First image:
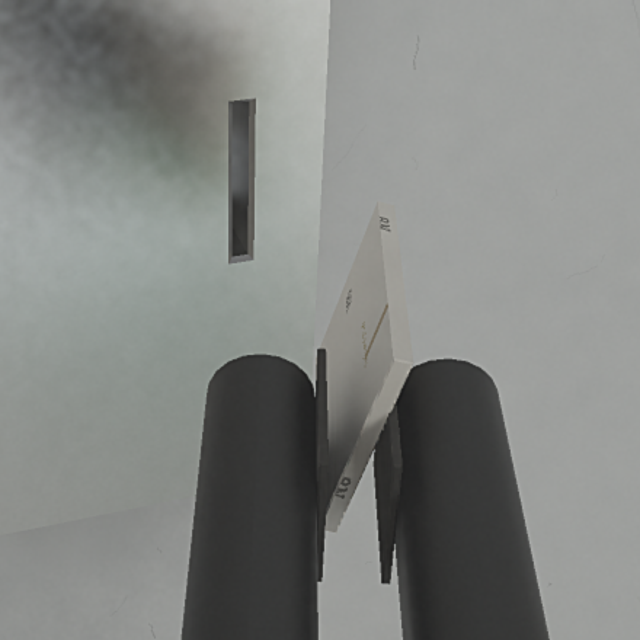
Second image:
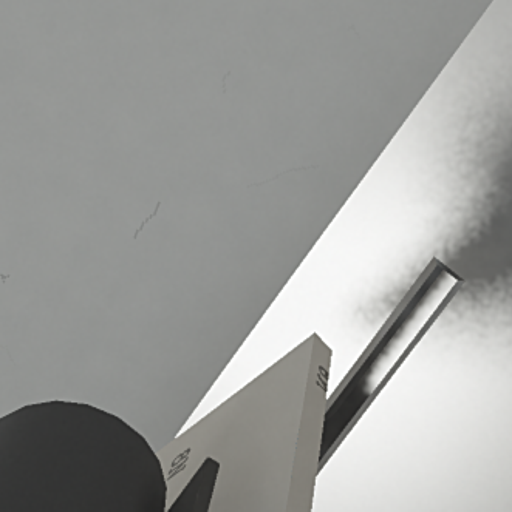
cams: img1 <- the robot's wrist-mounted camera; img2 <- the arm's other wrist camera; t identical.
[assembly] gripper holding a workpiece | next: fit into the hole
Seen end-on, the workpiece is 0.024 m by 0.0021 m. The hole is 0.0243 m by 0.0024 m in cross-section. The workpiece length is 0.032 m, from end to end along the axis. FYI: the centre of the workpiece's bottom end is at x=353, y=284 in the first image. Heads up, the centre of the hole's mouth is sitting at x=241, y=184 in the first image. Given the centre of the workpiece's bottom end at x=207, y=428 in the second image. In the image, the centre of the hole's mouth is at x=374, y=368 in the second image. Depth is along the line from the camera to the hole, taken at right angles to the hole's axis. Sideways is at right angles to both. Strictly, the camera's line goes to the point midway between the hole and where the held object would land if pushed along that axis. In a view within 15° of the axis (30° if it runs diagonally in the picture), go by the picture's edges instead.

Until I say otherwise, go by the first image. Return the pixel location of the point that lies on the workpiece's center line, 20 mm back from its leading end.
x=359, y=381

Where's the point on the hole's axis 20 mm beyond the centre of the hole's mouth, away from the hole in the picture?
x=286, y=258

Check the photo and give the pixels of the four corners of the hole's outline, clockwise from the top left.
x=233, y=105, x=250, y=103, x=249, y=256, x=233, y=259

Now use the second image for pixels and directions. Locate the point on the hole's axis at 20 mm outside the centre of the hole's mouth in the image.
x=305, y=436

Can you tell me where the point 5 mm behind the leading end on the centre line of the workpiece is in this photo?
x=197, y=464

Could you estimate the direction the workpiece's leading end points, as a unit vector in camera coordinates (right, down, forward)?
[-0.01, -0.26, 0.97]

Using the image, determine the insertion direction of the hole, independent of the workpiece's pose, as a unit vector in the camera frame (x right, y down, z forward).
[0.25, -0.05, 0.97]

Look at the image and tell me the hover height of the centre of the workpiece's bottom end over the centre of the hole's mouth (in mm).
29

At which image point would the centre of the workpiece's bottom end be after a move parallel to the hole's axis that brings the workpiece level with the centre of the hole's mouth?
x=326, y=333

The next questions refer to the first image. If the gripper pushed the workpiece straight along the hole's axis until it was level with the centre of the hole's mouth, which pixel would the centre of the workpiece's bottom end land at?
x=281, y=176

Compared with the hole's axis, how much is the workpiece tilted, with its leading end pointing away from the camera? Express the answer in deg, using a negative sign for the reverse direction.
10

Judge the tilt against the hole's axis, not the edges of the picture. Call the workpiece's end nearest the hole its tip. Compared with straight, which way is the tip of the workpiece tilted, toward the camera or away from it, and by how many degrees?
Away from the camera, 10°

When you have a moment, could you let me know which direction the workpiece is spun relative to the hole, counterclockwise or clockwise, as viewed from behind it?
Clockwise

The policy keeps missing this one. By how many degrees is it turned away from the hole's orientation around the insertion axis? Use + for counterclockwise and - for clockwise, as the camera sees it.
-16°

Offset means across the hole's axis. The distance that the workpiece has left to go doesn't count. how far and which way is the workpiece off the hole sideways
5 mm right

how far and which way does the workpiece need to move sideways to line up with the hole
5 mm left

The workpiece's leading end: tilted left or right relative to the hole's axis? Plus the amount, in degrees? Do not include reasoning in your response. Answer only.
16° right

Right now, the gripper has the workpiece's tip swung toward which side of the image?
Right

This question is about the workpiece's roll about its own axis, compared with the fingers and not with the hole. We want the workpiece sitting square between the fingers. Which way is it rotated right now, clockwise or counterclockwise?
Right now it's rotated clockwise, by 16°.
